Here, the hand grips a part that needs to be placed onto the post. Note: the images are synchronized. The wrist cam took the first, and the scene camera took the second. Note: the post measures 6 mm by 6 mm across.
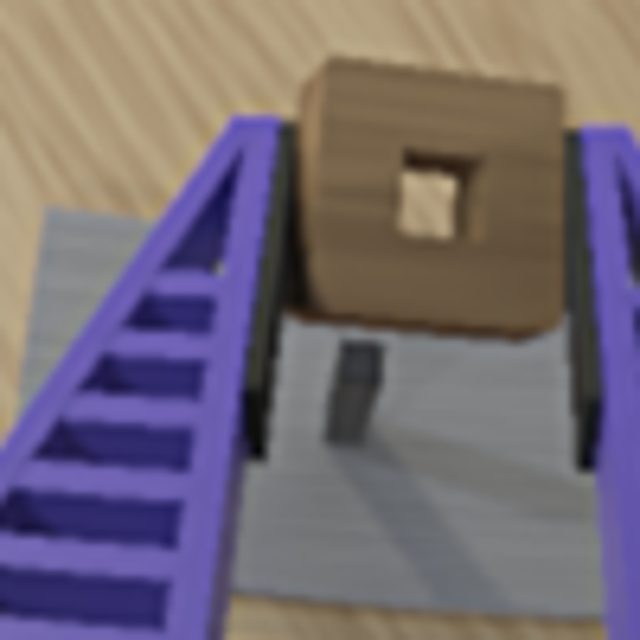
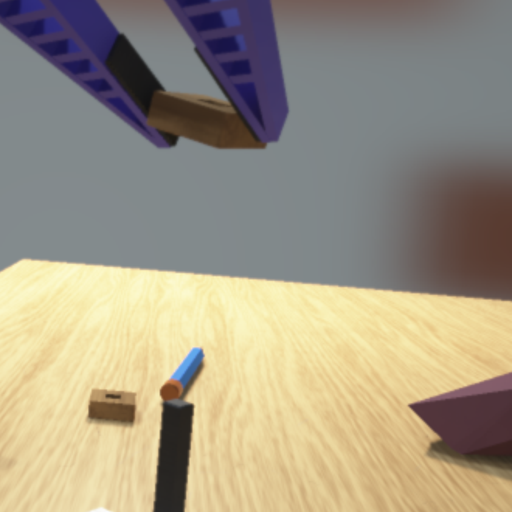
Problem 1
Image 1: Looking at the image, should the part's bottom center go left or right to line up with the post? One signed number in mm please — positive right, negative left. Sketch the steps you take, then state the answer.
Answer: Bottom at [413, 213], post at [361, 361]
Gap along the axis ≈ 69.8 mm
Pushed straight on, it lands at [367, 359]
Its miss has a component of 6.5 px right
Scale that way ≈ 7.88 px/mm
Offset = 6.5 / 7.88 = 0.8 mm
Final answer: -0.8
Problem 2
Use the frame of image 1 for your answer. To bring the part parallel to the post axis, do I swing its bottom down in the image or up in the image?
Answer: down
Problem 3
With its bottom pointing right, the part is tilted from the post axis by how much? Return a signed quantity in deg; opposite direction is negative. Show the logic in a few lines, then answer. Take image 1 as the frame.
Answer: Bottom at [413, 213]
10 mm back along its center line: [449, 191]
If it were straight, that would be at [422, 182]
The difference has a component of 26.8 px right
At about 11.64 px/mm, that's 26.8 / 11.64 = 2.3 mm
Its top leans asin(2.3 / 10) = 13° that way, so its bottom points left
Final answer: -13
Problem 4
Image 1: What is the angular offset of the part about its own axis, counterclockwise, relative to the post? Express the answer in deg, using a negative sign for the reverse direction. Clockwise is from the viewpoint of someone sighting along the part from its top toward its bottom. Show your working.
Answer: Across its bottom, its midline runs from [407, 336] to [418, 95]
Matched to the post, that would run from [403, 335] to [422, 95]
So it's rolled about 2° counterclockwise
Final answer: +2
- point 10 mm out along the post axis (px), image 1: [365, 346]
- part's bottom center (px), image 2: [206, 136]
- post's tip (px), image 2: [178, 402]
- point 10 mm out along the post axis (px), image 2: [182, 365]
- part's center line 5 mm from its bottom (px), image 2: [211, 117]
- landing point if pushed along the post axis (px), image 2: [182, 403]
